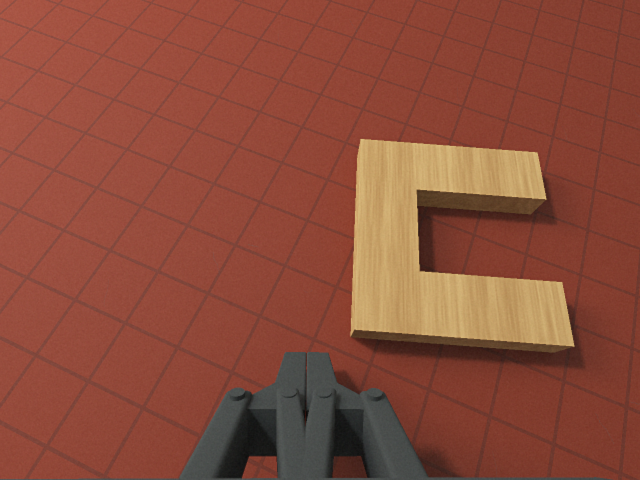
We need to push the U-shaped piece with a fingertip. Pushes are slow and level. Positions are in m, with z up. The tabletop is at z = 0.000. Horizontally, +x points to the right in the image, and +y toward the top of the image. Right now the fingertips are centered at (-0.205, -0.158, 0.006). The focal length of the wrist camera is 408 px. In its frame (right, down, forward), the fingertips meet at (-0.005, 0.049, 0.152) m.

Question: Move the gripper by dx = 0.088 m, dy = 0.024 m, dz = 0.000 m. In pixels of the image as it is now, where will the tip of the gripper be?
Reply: (525, 311)

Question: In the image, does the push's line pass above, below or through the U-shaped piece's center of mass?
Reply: Below it

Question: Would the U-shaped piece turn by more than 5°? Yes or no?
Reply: Yes
